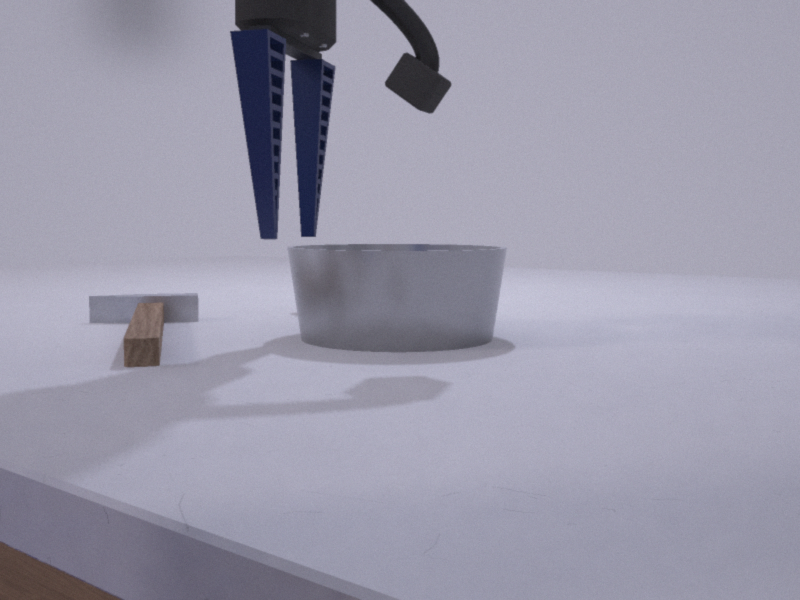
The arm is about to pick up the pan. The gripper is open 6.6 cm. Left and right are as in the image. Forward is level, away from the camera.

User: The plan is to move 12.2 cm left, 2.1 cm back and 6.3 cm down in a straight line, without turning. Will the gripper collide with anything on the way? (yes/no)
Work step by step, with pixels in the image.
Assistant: Path of the gripper's tip: [289, 237] to [91, 339]
Height above the table: 6.9 cm to 0.6 cm
After 1.5 cm, a finger hits the pan at [289, 246].
Answer: yes
